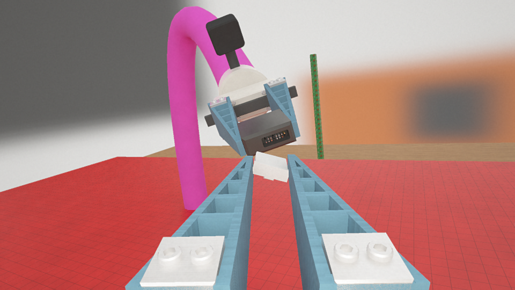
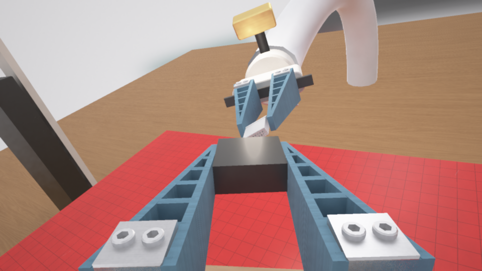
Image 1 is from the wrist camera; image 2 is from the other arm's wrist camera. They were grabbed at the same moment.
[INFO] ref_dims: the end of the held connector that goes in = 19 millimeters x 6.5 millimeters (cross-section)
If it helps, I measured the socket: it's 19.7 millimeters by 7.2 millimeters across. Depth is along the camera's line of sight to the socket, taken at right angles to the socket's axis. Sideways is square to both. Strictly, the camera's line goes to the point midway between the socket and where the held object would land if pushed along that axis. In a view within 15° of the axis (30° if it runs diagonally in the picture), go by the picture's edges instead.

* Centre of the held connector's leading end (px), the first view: (270, 159)
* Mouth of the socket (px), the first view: (275, 138)
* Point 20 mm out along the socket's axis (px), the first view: (282, 148)
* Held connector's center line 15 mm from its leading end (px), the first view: (270, 168)
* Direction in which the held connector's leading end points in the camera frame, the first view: [0.03, -0.28, 0.96]
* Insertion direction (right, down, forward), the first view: [-0.14, -0.34, 0.93]
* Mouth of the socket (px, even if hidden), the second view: (241, 148)
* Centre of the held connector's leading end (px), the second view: (255, 137)
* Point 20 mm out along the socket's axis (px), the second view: (241, 137)
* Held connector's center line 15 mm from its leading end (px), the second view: (257, 128)
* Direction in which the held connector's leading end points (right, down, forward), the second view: [-0.14, 0.45, -0.88]
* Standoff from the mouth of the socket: 25 mm
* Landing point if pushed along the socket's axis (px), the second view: (257, 151)
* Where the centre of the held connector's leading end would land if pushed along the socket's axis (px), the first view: (263, 146)

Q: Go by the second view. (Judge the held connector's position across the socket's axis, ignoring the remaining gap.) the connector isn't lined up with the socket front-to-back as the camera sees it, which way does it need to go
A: forward, toward the camera

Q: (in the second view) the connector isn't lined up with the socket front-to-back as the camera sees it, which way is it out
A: back, away from the camera

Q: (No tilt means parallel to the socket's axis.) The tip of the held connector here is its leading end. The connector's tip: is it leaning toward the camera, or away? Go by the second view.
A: away

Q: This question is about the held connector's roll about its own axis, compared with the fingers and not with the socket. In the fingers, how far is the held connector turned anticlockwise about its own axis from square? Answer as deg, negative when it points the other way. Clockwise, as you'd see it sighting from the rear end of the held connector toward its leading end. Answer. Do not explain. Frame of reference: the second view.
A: -17

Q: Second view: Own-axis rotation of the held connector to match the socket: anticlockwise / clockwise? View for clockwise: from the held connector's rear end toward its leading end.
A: Anticlockwise

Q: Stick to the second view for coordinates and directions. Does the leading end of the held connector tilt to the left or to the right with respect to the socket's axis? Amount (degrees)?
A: 8° left

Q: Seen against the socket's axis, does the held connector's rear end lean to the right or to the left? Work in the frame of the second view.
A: Right
